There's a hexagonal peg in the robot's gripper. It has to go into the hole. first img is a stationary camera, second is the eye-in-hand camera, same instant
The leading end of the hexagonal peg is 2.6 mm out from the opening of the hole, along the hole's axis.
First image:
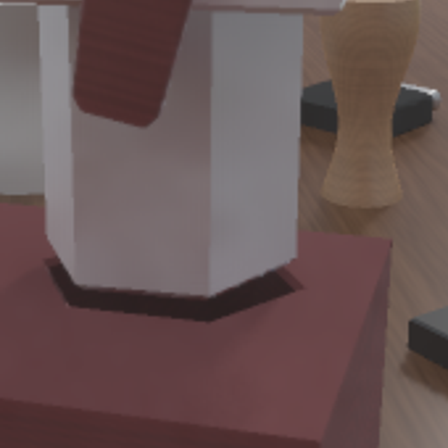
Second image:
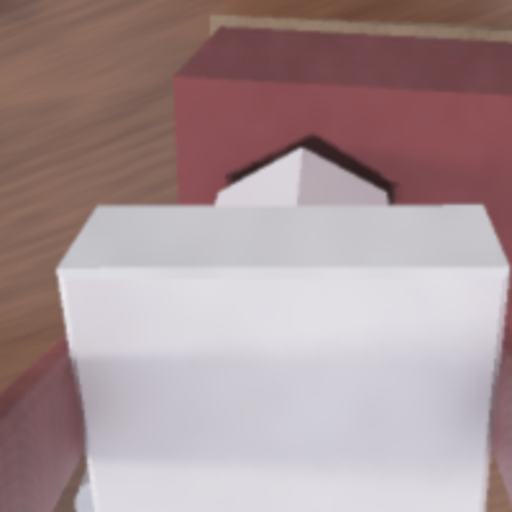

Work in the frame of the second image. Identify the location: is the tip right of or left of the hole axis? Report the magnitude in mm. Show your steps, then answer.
Tip at [303, 232], hole at [311, 224]
Gap along the axis ≈ 2.6 mm
Pushed straight in, it lands at [304, 227]
Its miss has a component of 6.3 px left
Scale that way ≈ 4.72 px/mm
Offset = 6.3 / 4.72 = 1.3 mm
Answer: Left, 1.3 mm

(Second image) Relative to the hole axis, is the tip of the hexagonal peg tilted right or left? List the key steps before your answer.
Tip at [303, 232]
50 mm back along its center line: [292, 387]
If it were straight, that would be at [271, 386]
The difference has a component of 21.7 px right
At about 6.71 px/mm, that's 21.7 / 6.71 = 3.2 mm
Its tail end leans asin(3.2 / 50) = 4° that way, so its tip points left
Answer: Left
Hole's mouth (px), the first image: [169, 273]
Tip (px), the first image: [168, 254]
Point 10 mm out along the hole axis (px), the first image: [170, 211]
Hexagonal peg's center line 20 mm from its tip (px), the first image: [168, 129]
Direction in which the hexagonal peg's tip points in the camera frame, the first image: [0.01, 0.94, 0.34]
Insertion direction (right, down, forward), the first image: [-0.01, 0.96, 0.28]
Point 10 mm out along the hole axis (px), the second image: [307, 247]
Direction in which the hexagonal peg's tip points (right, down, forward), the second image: [-0.01, -0.38, 0.92]
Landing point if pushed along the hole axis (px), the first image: [168, 270]
